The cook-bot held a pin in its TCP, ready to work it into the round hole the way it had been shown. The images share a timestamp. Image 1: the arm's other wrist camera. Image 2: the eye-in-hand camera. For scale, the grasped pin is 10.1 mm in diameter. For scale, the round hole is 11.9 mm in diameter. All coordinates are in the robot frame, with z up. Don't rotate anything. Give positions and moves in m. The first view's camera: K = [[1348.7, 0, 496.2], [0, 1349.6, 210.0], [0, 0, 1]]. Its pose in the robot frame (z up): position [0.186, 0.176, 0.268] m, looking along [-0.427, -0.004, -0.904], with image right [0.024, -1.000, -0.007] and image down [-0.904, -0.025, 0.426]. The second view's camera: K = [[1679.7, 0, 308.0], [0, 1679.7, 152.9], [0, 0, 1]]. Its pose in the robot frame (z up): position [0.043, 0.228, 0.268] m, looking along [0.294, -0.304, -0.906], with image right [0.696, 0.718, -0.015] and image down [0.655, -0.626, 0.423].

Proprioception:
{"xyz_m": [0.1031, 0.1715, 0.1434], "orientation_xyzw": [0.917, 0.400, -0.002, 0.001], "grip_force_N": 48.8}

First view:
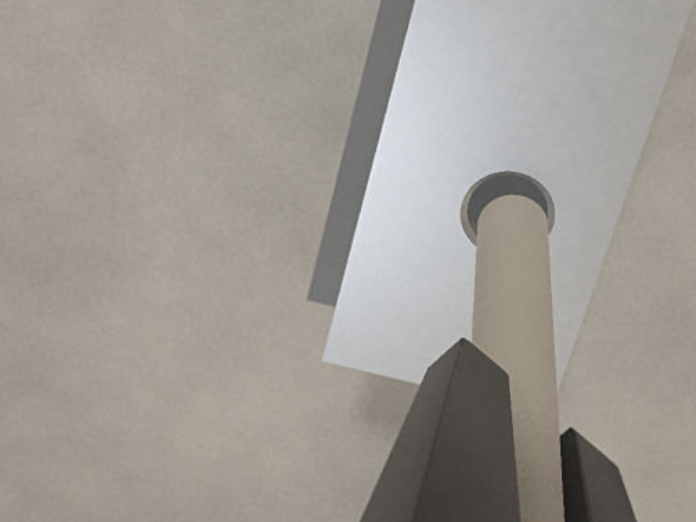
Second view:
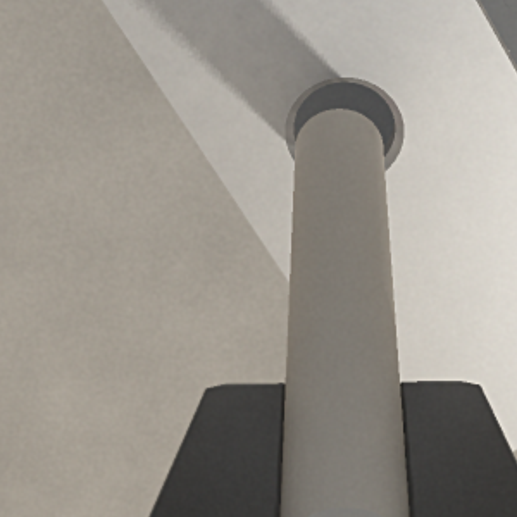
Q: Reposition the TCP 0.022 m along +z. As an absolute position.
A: [0.1031, 0.1715, 0.1654]

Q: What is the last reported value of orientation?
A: [0.917, 0.400, -0.002, 0.001]
